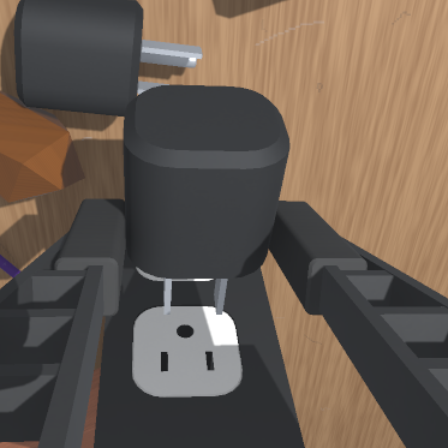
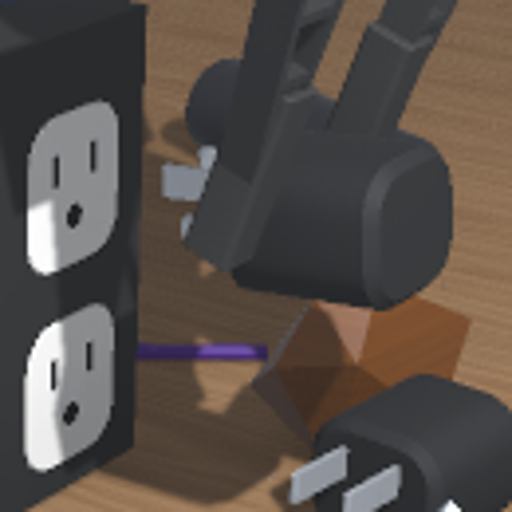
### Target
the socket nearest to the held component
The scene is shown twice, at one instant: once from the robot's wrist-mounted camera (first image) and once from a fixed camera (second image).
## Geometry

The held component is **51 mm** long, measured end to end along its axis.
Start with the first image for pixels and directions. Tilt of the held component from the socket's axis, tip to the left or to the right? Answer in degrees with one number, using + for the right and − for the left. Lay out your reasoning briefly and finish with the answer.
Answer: Tip at (191, 289)
50 mm back along its center line: (206, 121)
If it were straight, that would be at (204, 108)
The difference has a component of 2.2 px to the right
At about 5.04 px/mm, that's 2.2 / 5.04 = 0.4 mm
Its back end leans asin(0.4 / 50) = 0° that way
Answer: 0
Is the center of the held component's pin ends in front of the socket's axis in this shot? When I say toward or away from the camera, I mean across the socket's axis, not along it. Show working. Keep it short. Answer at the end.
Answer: The first image: tip at (191, 289), socket at (186, 346)
The second image: tip at (184, 197), socket at (74, 188)
Let g be the gap along the axis, d the offset away from the first image's camera, and s the offset to the right in the first image
s ≈ 0.2 mm
In the first image it looks 14.2 mm out along the axis: 0.65 g + 0.76 d = 14.2
In the second image it looks -3.7 mm across the axis (down is positive): 0.96 d + 0.3 s = -3.7
Solving: g = 26.4 mm, d = -3.9 mm
Answer: Yes
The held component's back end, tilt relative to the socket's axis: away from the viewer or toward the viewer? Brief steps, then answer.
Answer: If it were straight, the held component would be seen about 47° from end-on
It's seen about 41° from end-on
Its back end leans 47 - 41 = 6° toward the viewer, so its tip points away from the viewer
Answer: Toward
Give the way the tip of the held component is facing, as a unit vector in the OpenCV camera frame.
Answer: [-0.06, 0.75, 0.65]
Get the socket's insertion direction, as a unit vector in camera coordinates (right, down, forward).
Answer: [-0.06, 0.82, 0.57]
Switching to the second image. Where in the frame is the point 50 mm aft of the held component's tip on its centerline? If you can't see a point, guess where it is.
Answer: (410, 227)
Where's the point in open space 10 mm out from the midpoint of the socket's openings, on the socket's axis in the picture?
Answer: (115, 198)
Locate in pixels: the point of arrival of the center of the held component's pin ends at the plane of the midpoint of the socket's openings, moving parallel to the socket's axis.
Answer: (75, 169)
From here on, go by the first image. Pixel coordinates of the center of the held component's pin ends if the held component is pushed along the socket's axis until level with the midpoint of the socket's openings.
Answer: (186, 357)
